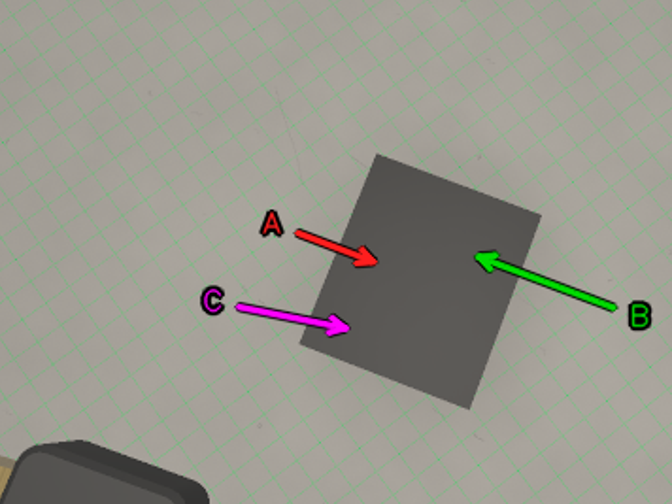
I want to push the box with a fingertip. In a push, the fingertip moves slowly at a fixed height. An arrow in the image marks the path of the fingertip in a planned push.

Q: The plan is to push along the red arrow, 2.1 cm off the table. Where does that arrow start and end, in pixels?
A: From [298, 233] to [373, 261]

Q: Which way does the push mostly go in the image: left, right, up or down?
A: right

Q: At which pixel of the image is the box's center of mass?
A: [422, 282]

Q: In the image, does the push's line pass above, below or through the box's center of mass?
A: Through it

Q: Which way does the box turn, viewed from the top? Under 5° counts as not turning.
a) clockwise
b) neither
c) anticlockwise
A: b
